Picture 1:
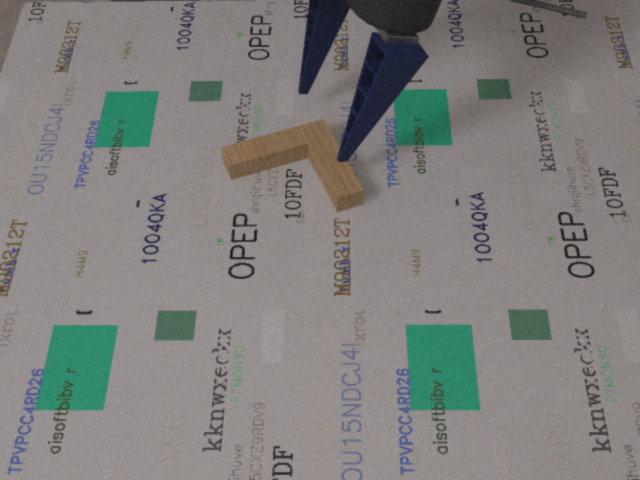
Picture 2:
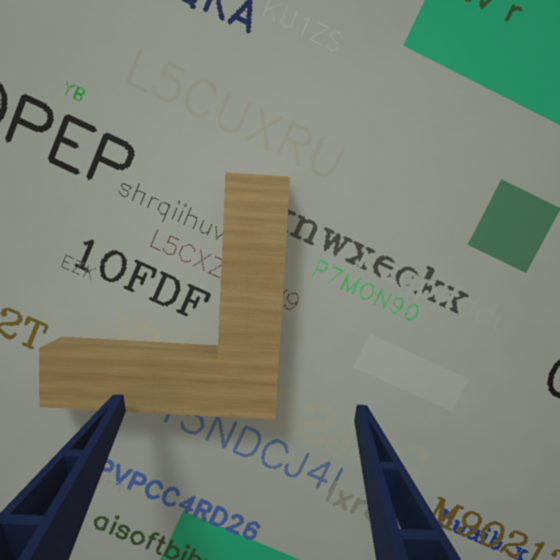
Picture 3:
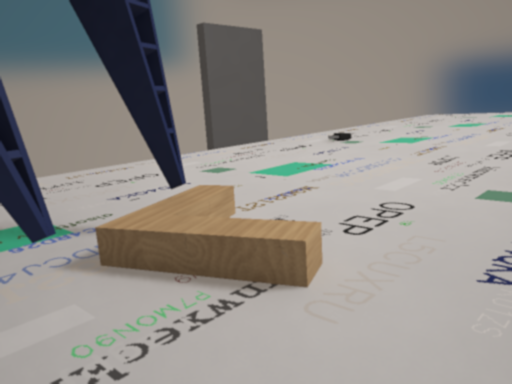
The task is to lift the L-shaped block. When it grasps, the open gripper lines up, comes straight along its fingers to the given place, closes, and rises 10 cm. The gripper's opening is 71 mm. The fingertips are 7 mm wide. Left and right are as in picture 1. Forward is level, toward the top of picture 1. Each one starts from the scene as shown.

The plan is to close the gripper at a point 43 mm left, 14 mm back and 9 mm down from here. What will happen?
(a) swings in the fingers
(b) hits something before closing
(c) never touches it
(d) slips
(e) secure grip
e

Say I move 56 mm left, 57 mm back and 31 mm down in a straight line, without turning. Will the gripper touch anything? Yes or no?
Yes

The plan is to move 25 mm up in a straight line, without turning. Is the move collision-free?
Yes

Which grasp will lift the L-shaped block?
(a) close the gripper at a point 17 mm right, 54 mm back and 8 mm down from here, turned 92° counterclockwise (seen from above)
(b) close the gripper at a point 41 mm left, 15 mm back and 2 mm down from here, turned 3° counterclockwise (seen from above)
(a)

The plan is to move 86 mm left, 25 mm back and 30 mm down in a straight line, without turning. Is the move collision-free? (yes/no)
no

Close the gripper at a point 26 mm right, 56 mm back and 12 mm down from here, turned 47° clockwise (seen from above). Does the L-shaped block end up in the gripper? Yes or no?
No
